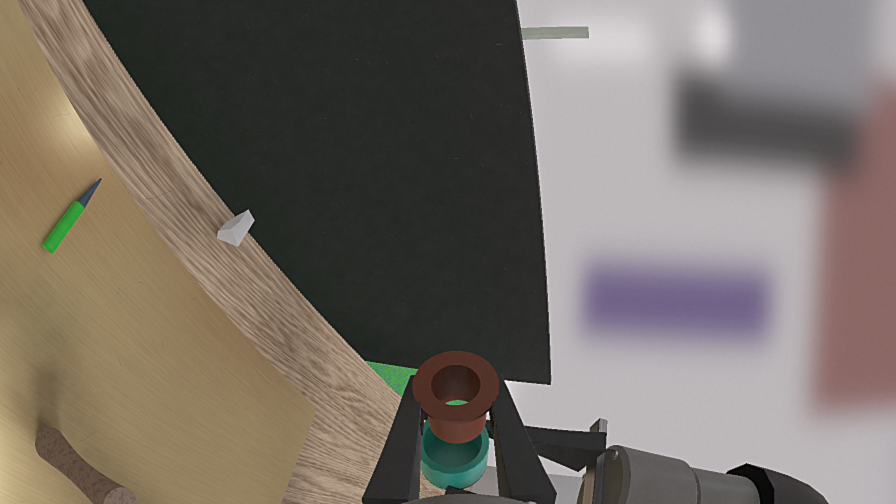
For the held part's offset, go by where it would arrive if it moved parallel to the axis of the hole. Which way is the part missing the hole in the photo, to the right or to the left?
It's missing it to the right.
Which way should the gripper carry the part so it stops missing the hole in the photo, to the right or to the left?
It should carry it to the left.
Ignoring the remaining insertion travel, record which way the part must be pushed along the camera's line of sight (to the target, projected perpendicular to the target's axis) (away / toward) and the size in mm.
Away, 3 mm
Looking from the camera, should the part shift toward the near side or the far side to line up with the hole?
Far side
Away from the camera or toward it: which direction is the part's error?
Toward the camera.
